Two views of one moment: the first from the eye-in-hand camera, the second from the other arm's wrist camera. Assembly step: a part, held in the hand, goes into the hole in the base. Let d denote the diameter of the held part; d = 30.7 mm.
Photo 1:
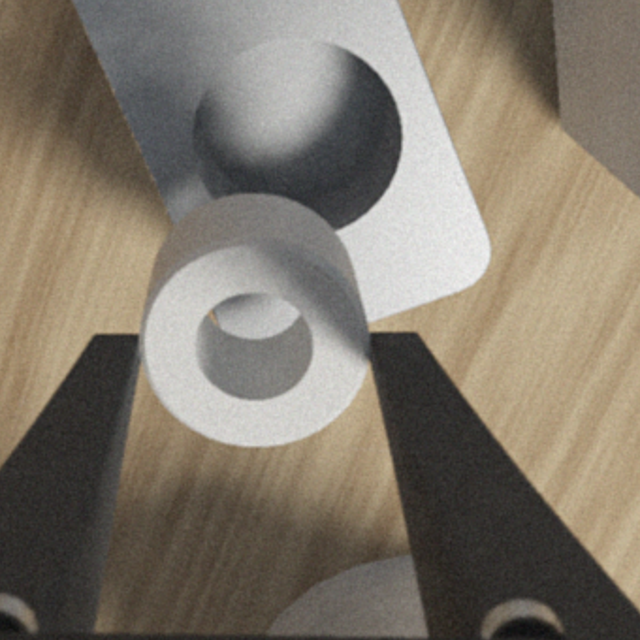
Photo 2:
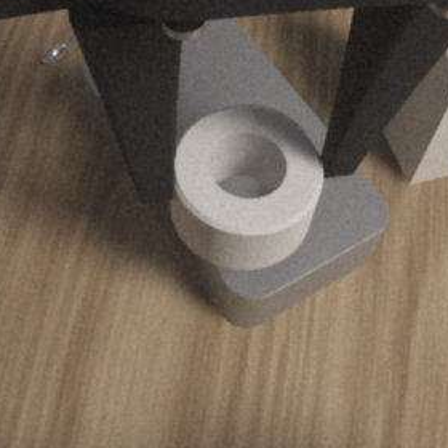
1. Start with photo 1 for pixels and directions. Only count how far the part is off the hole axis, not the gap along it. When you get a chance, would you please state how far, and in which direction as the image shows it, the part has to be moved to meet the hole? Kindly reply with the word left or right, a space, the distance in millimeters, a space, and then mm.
right 9 mm
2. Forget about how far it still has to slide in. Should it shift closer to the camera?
Yes
